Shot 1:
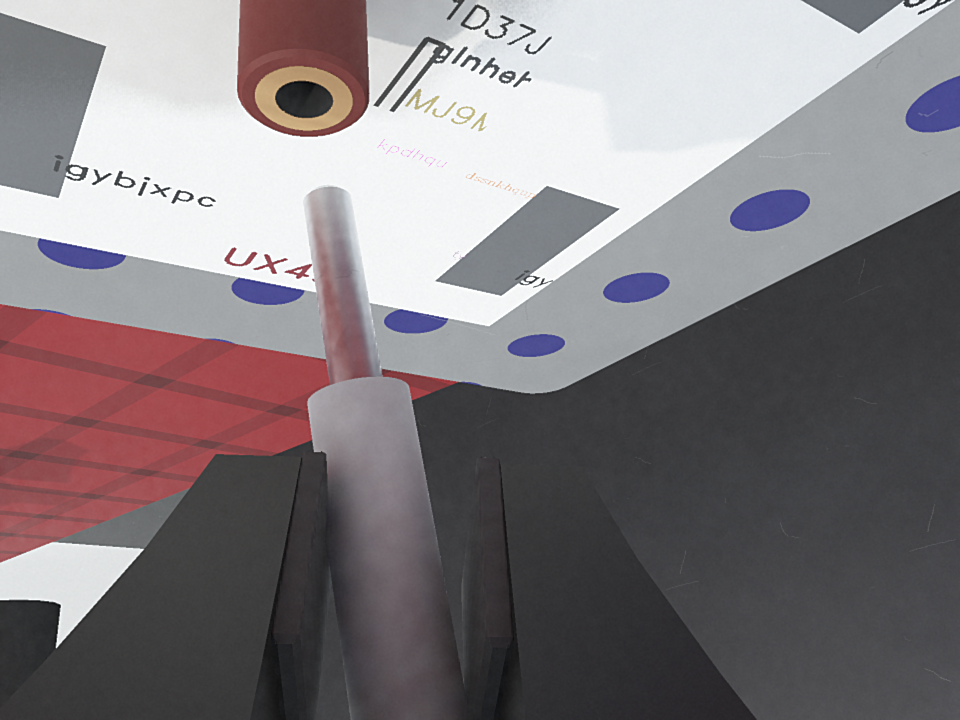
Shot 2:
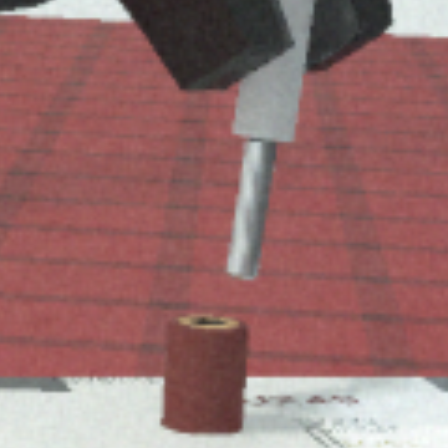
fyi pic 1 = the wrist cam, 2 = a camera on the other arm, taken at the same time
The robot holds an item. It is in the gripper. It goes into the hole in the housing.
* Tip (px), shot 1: [326, 194]
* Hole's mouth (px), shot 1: [304, 99]
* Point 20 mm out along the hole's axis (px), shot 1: [304, 324]
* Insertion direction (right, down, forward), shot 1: [-0.08, -0.93, 0.37]
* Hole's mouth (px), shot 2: [208, 322]
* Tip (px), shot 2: [241, 278]
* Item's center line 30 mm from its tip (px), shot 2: [277, 42]
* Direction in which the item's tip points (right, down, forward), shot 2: [-0.14, 0.98, 0.11]
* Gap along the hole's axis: 6 mm
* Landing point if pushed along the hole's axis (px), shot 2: [238, 327]
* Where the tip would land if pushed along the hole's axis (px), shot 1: [325, 131]
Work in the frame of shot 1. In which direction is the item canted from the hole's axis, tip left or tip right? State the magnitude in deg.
Left, 7 deg
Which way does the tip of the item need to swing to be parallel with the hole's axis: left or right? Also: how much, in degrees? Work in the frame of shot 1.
Right, 7 deg
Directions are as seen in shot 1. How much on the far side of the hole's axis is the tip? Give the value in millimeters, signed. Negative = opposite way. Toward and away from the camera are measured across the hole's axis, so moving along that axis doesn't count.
4
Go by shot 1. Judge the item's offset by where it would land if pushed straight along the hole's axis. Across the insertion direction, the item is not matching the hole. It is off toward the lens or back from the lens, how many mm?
Back from the lens, 4 mm.
